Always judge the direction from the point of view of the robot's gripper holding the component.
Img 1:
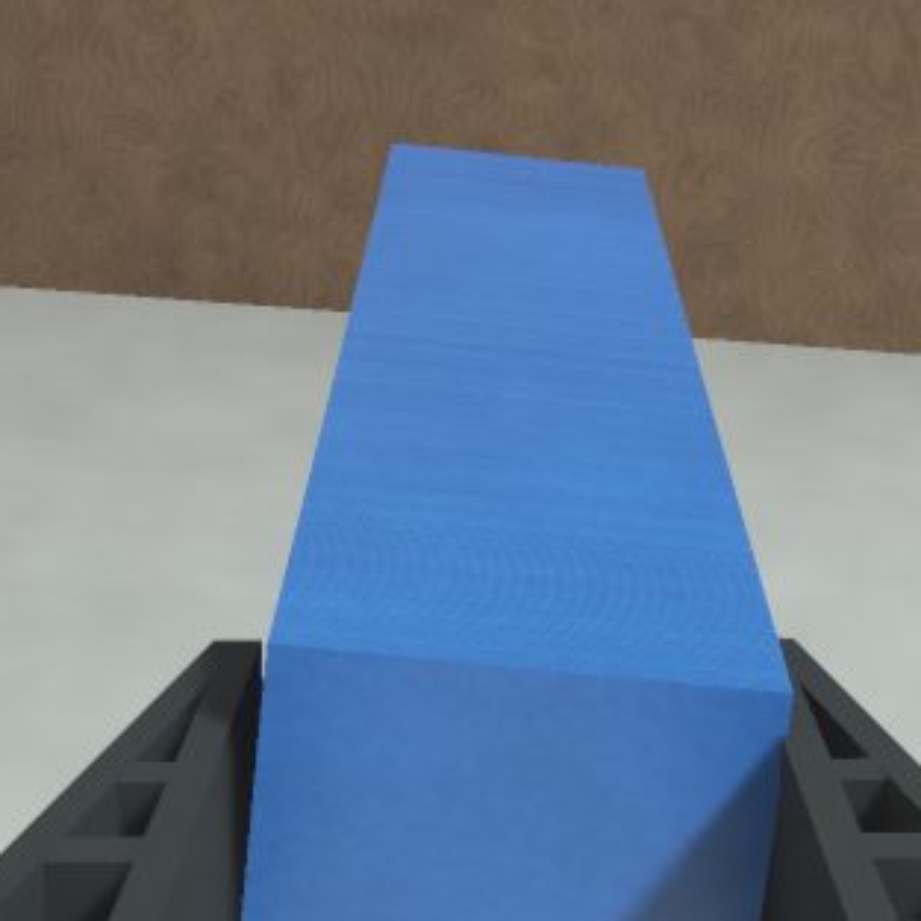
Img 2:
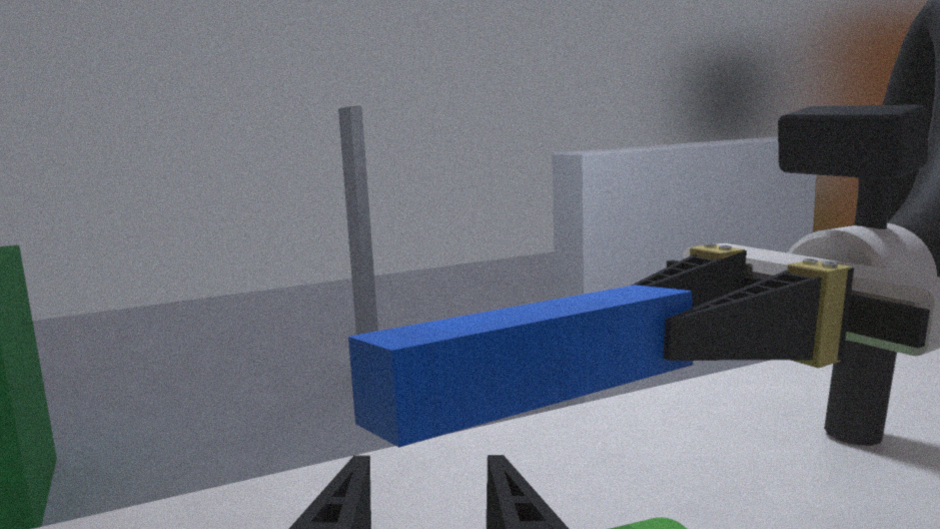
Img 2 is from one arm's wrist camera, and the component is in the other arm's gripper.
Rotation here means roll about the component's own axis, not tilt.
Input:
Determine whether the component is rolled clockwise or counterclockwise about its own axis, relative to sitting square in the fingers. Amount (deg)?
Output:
clockwise, 6°
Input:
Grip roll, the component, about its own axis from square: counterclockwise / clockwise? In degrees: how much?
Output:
clockwise, 6°
